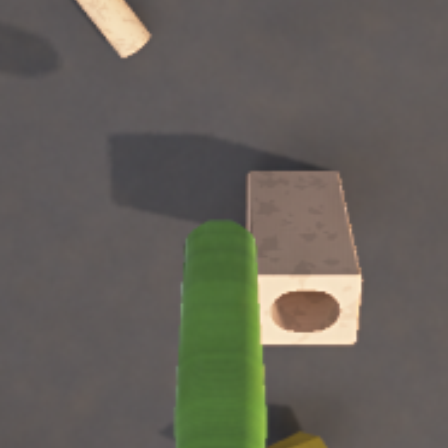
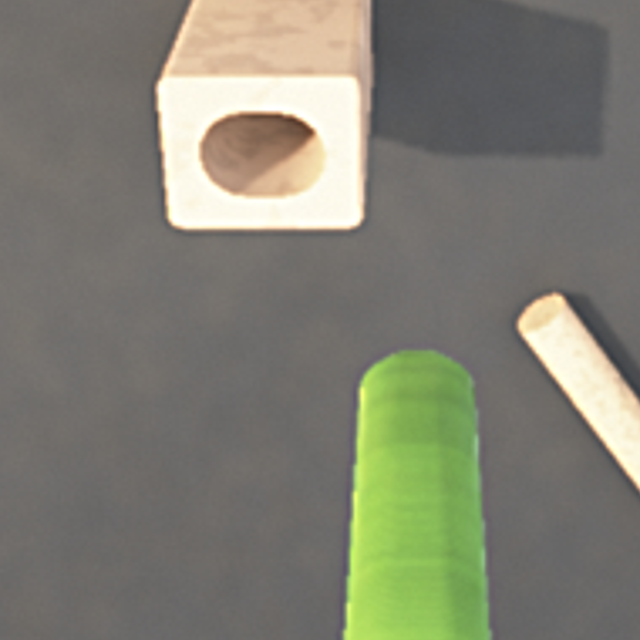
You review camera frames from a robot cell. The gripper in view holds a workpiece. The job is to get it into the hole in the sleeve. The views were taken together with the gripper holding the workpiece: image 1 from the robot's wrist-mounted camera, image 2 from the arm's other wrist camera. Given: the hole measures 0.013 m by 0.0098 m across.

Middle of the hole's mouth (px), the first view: (305, 311)
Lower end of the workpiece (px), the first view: (220, 232)
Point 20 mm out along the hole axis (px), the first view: (315, 388)
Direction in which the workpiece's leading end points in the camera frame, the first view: [0.00, -0.50, 0.86]
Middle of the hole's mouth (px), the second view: (262, 155)
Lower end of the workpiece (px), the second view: (417, 370)
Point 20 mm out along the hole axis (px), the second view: (241, 250)
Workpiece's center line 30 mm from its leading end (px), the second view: (417, 561)
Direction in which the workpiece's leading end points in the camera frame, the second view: [0.00, -0.47, 0.88]
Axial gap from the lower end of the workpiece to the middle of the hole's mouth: 6.2 mm
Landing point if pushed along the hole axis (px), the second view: (417, 339)
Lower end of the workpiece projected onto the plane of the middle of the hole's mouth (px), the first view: (220, 212)
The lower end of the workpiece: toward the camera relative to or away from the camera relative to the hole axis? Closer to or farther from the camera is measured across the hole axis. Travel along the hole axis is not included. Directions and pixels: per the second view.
Away
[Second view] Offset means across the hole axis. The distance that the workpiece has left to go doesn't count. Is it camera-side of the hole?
No.
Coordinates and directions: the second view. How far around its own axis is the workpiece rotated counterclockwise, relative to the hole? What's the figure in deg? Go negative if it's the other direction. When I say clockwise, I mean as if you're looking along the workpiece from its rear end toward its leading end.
0
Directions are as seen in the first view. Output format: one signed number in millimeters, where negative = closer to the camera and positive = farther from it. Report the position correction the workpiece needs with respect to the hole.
23.3
